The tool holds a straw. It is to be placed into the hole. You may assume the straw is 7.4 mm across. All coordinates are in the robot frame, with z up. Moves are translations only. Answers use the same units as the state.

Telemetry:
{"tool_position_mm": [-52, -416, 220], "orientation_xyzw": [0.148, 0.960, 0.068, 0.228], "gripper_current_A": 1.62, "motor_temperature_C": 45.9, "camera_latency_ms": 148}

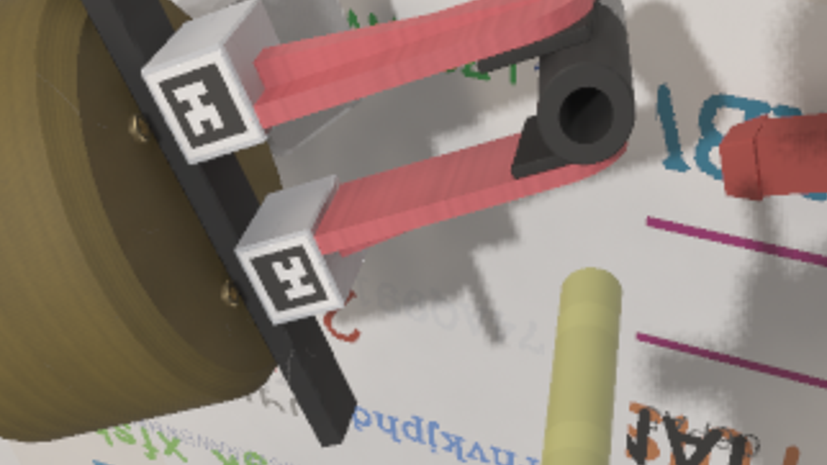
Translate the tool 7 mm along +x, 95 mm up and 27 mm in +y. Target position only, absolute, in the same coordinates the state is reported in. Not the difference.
[-45, -389, 315]
